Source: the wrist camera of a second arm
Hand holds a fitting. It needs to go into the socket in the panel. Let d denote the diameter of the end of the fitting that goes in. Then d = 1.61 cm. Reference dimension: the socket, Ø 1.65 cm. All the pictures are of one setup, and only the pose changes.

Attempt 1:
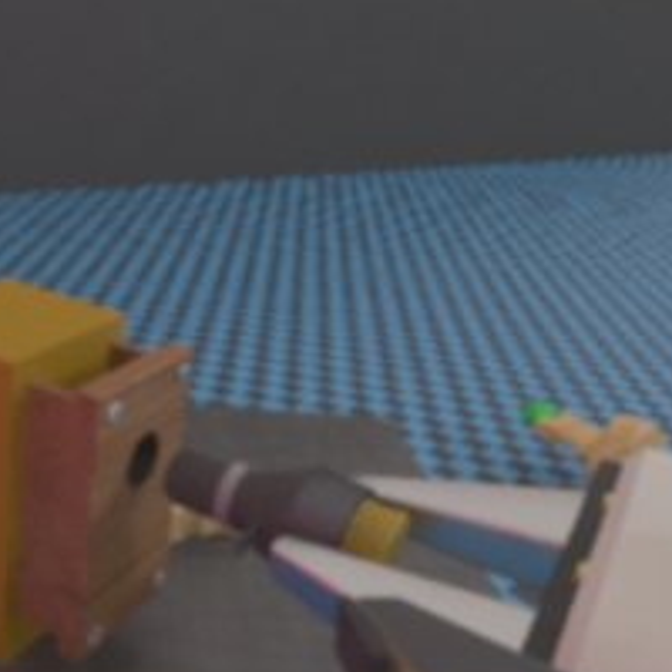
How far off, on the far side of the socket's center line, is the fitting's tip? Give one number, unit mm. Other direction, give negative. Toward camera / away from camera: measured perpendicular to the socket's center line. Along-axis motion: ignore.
0
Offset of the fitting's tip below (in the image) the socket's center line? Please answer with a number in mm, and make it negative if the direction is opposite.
0
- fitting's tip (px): (176, 472)
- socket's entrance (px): (143, 460)
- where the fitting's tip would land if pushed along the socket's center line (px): (143, 460)

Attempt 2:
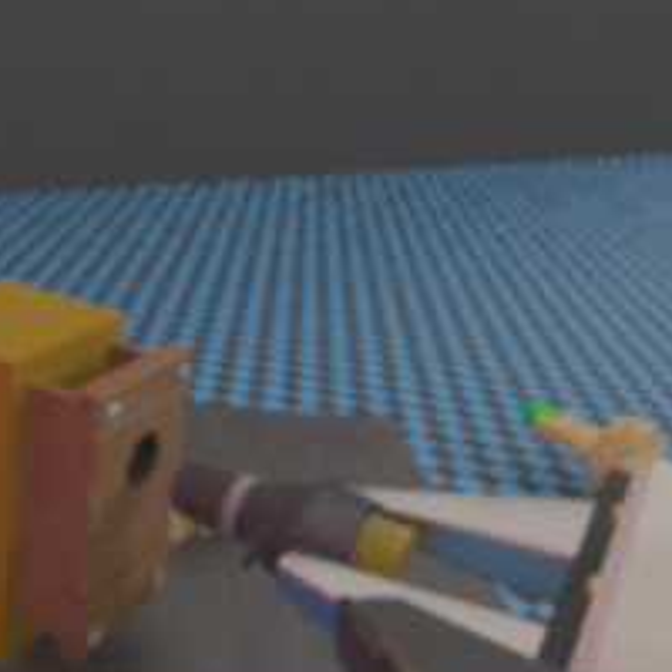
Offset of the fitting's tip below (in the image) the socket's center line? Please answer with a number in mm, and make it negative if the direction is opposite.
2
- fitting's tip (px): (183, 484)
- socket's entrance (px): (143, 460)
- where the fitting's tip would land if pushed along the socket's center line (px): (140, 468)

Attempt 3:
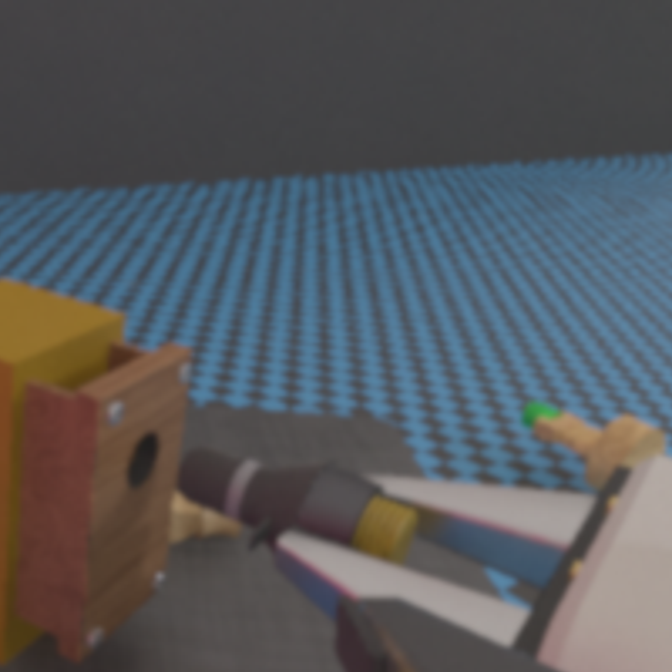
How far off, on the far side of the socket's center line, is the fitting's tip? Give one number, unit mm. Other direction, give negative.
6
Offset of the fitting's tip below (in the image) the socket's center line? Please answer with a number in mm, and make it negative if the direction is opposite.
-2
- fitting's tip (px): (188, 470)
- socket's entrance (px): (143, 460)
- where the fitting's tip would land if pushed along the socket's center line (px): (155, 457)

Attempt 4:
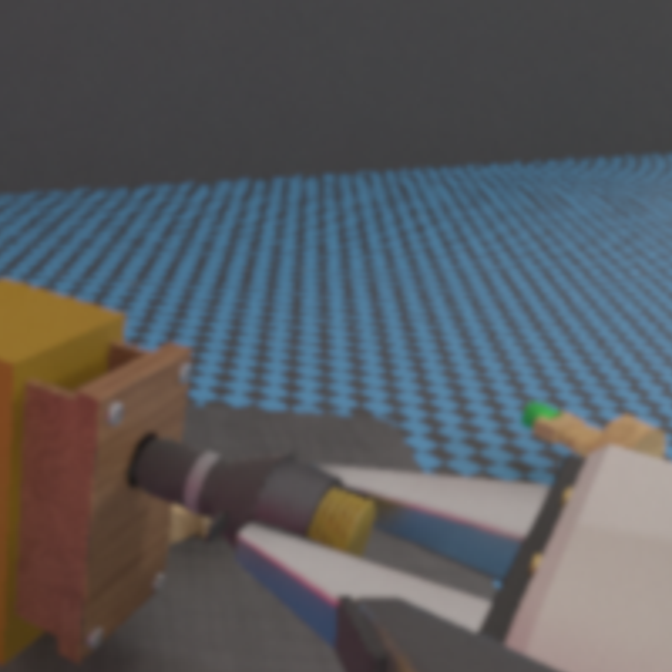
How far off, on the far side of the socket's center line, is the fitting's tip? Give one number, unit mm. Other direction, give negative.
0
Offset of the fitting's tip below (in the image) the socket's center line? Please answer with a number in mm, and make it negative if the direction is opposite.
0
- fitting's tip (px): (149, 462)
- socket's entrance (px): (143, 460)
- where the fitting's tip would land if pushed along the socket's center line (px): (143, 460)

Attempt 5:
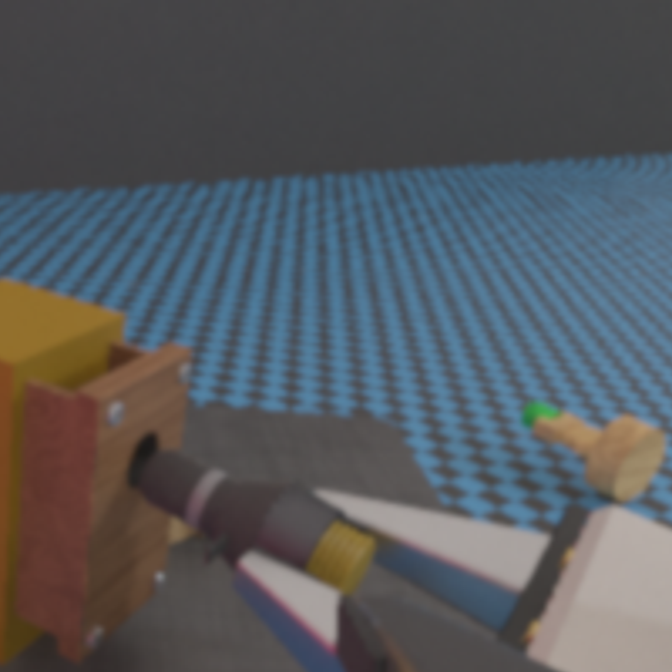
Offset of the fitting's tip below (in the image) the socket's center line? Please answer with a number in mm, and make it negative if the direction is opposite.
2
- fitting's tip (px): (153, 471)
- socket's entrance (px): (143, 460)
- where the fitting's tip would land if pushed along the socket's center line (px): (140, 467)

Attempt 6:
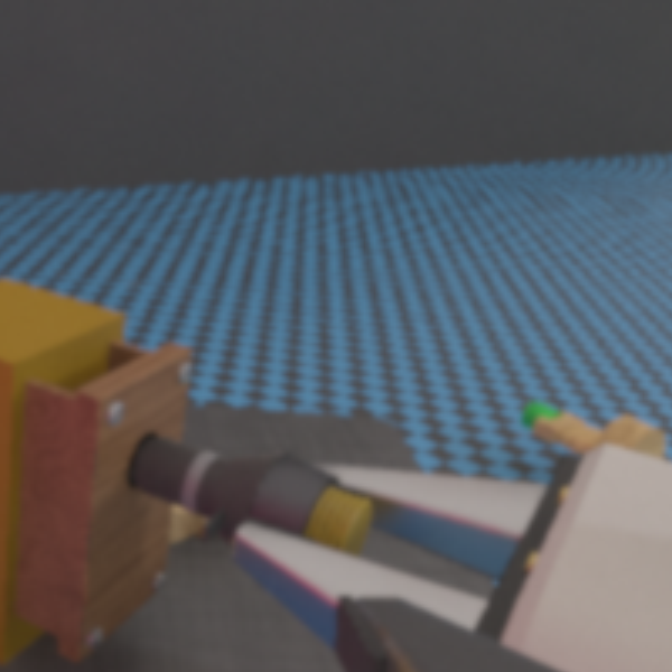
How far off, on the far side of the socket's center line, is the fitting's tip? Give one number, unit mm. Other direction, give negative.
0
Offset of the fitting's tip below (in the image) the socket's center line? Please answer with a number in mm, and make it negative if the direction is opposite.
0
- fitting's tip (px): (146, 461)
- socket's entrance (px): (143, 460)
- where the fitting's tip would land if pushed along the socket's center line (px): (143, 460)
